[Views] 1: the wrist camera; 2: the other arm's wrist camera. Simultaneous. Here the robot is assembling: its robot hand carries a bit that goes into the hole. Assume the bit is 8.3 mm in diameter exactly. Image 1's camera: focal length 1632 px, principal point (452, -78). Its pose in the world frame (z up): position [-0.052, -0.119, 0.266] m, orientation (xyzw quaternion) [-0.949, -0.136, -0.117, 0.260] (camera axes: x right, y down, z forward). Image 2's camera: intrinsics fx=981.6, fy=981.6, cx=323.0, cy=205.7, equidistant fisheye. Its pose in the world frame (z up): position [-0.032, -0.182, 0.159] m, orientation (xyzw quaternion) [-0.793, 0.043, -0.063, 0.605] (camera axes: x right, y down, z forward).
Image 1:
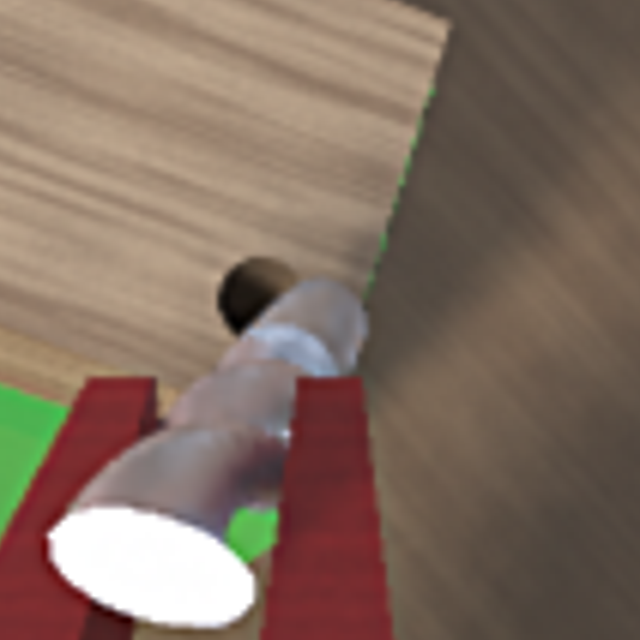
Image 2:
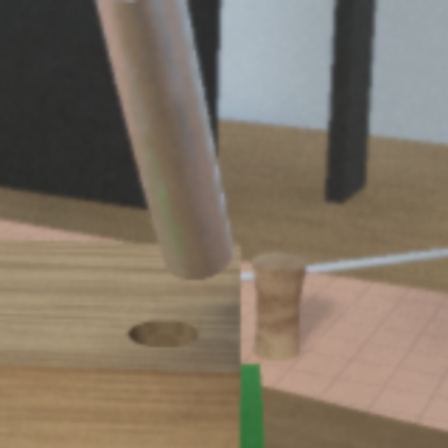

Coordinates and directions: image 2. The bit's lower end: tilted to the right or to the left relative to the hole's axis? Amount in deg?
Right, 11°
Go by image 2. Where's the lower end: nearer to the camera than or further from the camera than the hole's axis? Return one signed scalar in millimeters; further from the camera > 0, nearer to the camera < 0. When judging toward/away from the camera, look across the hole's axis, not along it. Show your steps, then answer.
Image 2: lower end at (200, 259), hole at (163, 333)
Image 1: lower end at (320, 324), hole at (262, 300)
Let g be the gap along the axis, d the offset away from image 2's camera, and s the offset to the right in image 2
s ≈ 4.4 mm
In image 2 it looks 8.5 mm out along the axis: 0.92 g + 0.39 d - 0.01 s = 8.5
In image 1 it looks 1.3 mm out along the axis: 0.32 g + 0.89 d + 0.33 s = 1.3
Solving: g = 11.0 mm, d = -4.1 mm
Answer: -4.1
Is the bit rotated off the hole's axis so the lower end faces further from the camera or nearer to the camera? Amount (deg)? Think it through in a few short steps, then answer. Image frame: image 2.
If it were straight, the bit would be seen about 72° from end-on
It's seen about 47° from end-on
Its rear end leans 72 - 47 = 25° nearer to the camera, so its lower end points further from the camera
Answer: Further, 25°
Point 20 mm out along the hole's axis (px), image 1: (307, 239)
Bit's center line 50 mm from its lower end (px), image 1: (253, 421)
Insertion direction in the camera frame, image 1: [-0.29, 0.46, 0.84]
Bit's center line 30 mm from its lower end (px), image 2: (149, 37)
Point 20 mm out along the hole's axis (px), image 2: (163, 174)
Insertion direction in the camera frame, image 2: [-0.05, 0.96, 0.26]
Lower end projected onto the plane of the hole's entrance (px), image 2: (199, 346)
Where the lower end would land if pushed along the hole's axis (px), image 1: (294, 353)
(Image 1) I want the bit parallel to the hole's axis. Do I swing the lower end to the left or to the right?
Left
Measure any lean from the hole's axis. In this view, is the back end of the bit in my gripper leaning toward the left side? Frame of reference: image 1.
Yes
